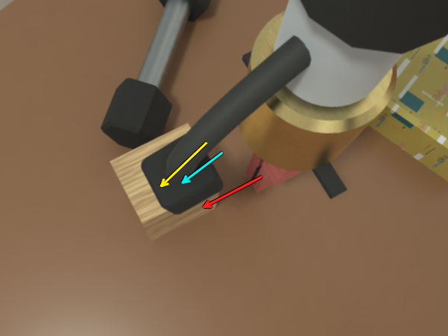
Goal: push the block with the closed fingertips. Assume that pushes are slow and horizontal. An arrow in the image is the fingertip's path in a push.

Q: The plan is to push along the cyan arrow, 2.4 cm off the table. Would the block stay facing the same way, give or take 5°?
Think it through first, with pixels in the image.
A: The push goes from (221, 153) to (182, 182).
In the image, it goes mostly left.
The center of mass is at (168, 187). Projected to the push's height, it's at (168, 192).
The push's line passes through the center of mass.
Pushing left, through the center of mass, slides it with almost no turn.
Answer: Yes
